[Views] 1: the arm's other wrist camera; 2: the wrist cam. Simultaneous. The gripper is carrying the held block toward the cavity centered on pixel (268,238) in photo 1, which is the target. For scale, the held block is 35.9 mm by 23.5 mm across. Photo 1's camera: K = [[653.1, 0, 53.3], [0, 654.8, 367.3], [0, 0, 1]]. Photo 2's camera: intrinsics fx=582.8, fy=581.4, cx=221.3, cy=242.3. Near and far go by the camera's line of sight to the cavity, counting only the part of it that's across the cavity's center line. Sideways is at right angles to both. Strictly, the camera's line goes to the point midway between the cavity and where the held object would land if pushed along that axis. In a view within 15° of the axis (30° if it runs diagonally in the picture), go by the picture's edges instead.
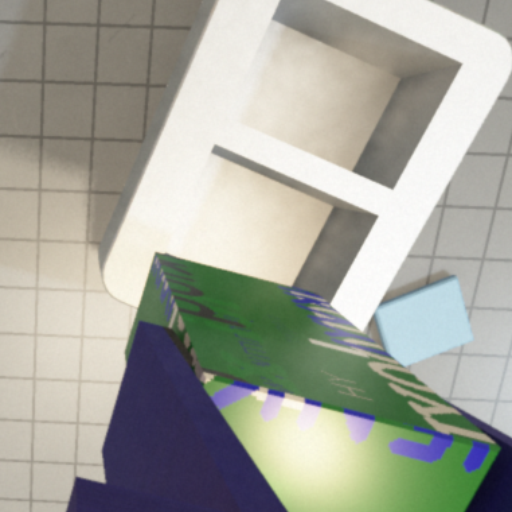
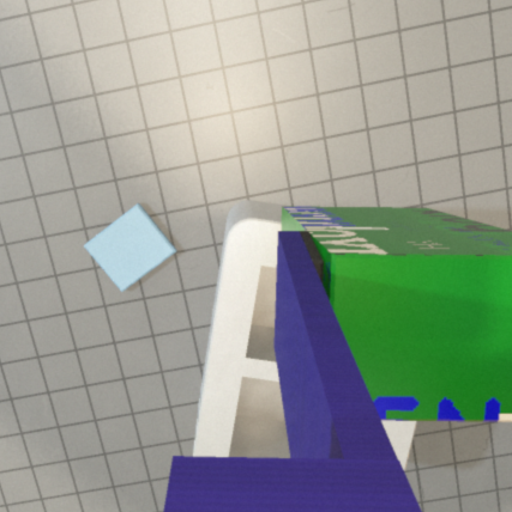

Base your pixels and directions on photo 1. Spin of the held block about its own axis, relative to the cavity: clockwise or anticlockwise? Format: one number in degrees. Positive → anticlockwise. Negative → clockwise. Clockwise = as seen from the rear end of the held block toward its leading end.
8.1
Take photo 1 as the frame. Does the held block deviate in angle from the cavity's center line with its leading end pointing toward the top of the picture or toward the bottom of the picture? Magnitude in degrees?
Up, 3.6°
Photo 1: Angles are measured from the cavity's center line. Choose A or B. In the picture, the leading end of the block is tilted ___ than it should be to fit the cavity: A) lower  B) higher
B
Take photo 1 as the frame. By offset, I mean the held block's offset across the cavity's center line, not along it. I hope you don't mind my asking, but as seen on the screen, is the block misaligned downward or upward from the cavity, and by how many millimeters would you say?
Downward, 18.0 mm
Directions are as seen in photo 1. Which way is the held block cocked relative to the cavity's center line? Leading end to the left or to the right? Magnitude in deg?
Right, 1.4°
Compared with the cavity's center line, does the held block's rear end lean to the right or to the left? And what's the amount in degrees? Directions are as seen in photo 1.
Left, 1.4°
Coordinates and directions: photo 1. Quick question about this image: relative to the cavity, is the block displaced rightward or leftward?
It's displaced leftward.
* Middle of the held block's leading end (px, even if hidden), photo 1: (217, 322)
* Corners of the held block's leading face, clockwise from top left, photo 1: (156, 253), (313, 294), (275, 387), (126, 349)
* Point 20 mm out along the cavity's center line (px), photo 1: (297, 251)
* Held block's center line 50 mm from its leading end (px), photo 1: (274, 423)
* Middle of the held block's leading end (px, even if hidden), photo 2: (351, 252)
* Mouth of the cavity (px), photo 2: (324, 322)
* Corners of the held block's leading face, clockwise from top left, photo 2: (283, 208), (423, 209), (417, 296), (281, 295)
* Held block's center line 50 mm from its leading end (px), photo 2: (414, 303)
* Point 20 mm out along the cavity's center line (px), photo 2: (338, 353)
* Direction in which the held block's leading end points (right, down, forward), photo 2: [0.01, -0.15, 0.99]
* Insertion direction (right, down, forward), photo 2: [0.01, -0.22, 0.98]
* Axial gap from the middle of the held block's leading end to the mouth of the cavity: 2.7 mm
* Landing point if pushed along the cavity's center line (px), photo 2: (349, 250)
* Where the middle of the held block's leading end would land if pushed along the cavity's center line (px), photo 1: (215, 319)
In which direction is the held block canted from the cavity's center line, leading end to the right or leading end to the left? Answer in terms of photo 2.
Left
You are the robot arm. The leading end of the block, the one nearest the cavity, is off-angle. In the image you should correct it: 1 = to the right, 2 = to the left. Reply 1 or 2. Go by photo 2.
1
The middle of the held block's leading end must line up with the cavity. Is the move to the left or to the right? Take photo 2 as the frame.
Left
